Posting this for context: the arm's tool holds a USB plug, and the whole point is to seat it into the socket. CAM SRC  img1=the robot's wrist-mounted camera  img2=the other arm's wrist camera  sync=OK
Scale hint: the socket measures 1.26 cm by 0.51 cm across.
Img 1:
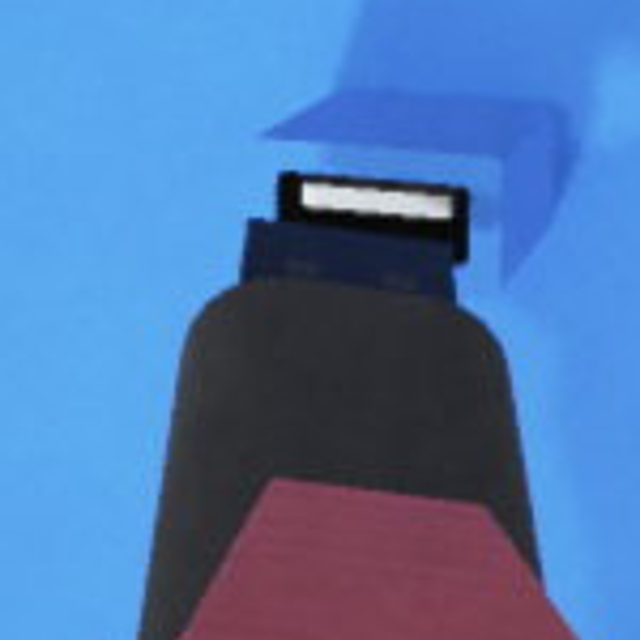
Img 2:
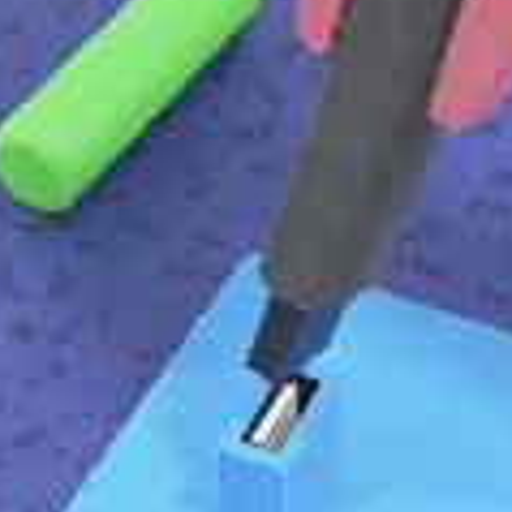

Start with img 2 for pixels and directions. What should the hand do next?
Tilt the USB plug's back end 18° to the left and 9° toward the viewer, pivoting on its tip. Turn it 9° anticlockwise, as seen from its back end. Move the USB plug 1 mm to the left. Then guide it straight in.
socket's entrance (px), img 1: (371, 218)
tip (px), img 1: (344, 263)
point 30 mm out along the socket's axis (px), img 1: (204, 360)
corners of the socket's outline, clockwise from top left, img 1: (276, 169), (470, 186), (468, 267), (275, 248)
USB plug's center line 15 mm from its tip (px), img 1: (345, 400)
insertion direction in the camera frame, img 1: [0.28, -0.07, 0.96]
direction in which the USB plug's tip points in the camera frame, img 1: [0.00, -0.29, 0.96]
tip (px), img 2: (287, 357)
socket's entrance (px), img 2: (281, 410)
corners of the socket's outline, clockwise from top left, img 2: (284, 368), (323, 381), (277, 455), (238, 441)
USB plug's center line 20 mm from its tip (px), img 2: (342, 214)
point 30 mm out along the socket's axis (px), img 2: (275, 222)
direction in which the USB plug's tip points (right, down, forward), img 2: [-0.31, 0.71, 0.63]
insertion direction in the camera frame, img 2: [0.00, 0.62, 0.78]
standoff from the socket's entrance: 9 mm
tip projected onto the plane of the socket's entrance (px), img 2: (288, 407)
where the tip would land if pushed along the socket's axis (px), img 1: (383, 228)
